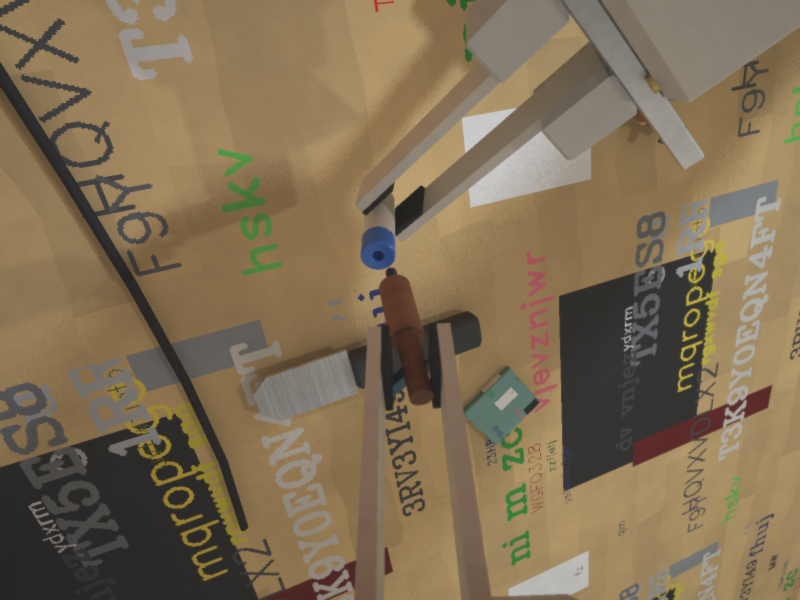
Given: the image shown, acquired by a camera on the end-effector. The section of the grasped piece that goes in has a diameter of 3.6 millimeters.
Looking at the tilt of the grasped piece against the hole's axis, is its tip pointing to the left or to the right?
left
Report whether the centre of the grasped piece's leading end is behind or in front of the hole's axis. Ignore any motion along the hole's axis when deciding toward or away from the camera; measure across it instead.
behind
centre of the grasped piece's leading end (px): [390, 271]
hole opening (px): [378, 256]
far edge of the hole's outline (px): [378, 261]
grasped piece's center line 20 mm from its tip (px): [401, 313]
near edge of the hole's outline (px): [378, 251]
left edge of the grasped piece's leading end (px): [385, 272]
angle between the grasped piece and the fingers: 8.2°
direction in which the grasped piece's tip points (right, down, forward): [-0.16, -0.65, 0.74]
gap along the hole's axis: 0.0022 m
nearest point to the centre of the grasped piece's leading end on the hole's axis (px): [377, 260]
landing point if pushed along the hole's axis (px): [390, 267]
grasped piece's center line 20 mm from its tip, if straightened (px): [391, 314]
